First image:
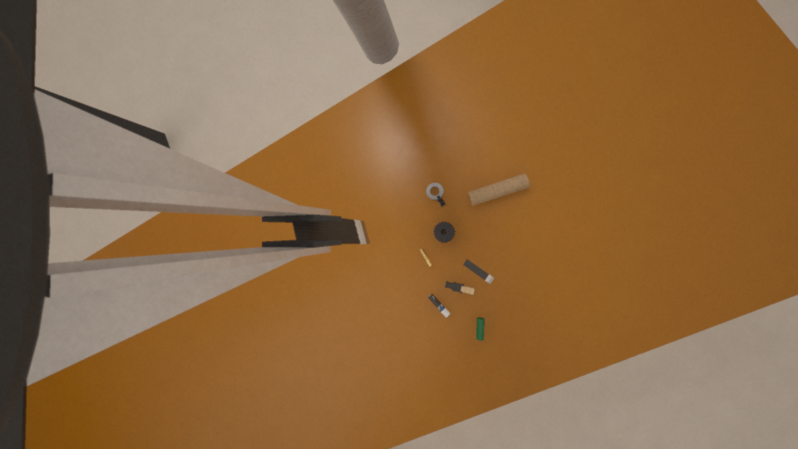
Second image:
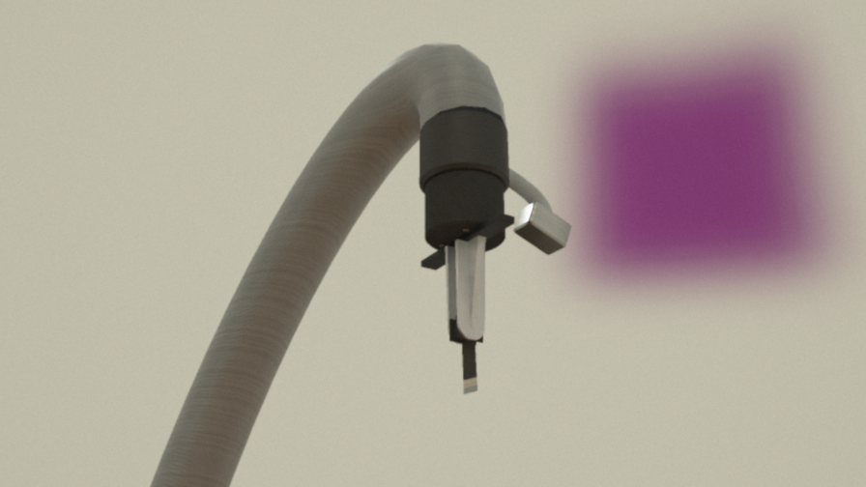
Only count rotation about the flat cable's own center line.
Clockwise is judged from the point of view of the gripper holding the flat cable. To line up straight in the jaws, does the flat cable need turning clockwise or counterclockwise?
Clockwise
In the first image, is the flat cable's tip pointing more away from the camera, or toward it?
Away
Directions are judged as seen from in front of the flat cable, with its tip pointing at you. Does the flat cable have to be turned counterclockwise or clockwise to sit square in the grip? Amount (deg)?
Counterclockwise, 18°
